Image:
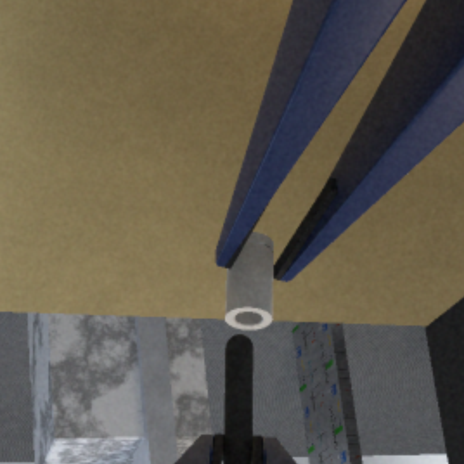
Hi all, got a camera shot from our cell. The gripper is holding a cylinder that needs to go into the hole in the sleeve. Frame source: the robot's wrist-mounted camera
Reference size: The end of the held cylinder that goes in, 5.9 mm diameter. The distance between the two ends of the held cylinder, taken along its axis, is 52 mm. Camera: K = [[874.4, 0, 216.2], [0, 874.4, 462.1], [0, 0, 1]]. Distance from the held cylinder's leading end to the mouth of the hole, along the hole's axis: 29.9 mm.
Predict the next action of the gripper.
Swing the cylinder's tail end 7 degrees nearer to the camera, pivoting on its leading end. Move the cylinder 2.0 mm to the right and 49.1 mm further from the camera. Then push it straight in.
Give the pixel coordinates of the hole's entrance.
(248, 319)
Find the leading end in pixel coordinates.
(239, 335)
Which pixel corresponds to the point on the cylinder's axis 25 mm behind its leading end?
(237, 450)
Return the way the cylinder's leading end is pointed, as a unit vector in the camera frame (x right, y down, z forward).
[0.02, -0.98, 0.21]
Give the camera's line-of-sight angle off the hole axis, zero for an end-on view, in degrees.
62 degrees
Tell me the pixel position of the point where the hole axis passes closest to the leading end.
(245, 420)
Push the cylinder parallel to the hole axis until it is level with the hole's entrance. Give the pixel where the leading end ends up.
(243, 214)
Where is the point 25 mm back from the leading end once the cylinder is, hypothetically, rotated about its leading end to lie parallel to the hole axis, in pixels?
(235, 446)
